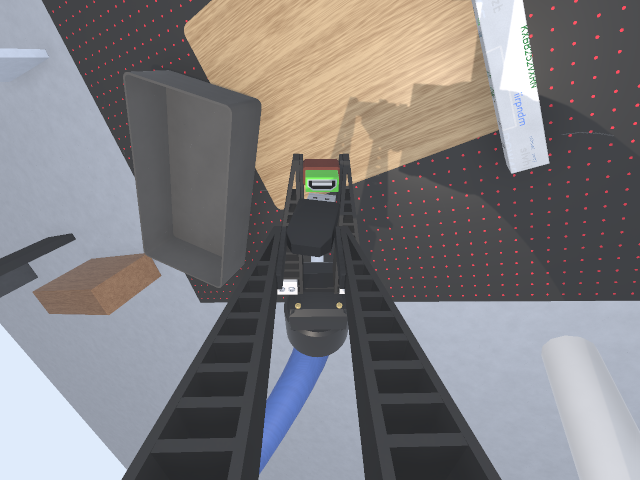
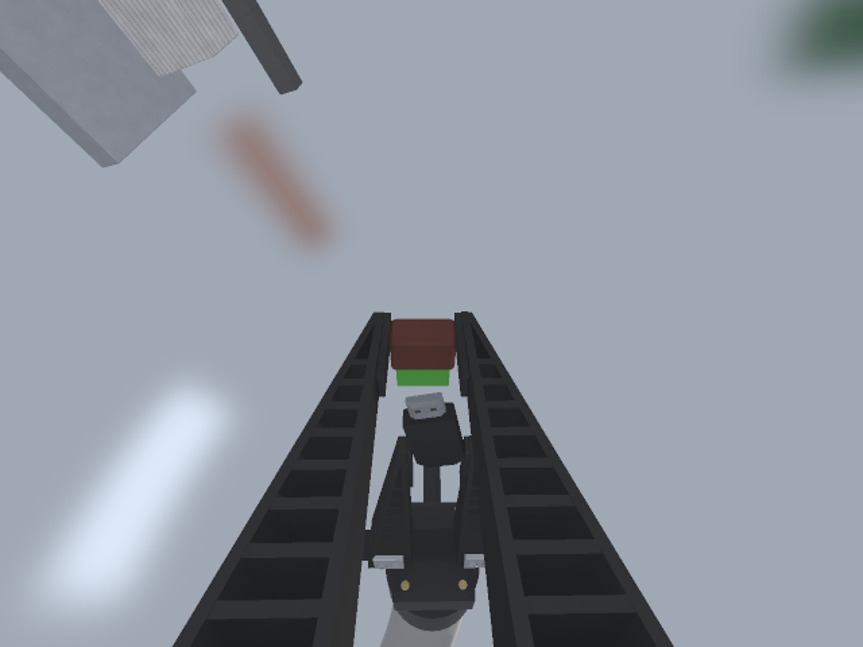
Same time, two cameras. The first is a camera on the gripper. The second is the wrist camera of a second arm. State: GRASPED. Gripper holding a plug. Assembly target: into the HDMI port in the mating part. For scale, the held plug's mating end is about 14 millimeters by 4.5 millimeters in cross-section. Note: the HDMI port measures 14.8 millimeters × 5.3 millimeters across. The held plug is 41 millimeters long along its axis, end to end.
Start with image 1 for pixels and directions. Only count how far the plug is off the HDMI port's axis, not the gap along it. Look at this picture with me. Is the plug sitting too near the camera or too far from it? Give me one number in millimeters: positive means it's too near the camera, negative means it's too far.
-1.7 mm

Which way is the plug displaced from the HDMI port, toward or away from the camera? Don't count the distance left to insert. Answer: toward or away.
away

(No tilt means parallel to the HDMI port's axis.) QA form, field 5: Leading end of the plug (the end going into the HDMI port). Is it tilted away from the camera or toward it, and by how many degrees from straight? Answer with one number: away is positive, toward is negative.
-6°

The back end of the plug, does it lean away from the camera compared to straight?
Yes

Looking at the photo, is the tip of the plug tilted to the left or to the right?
To the right.
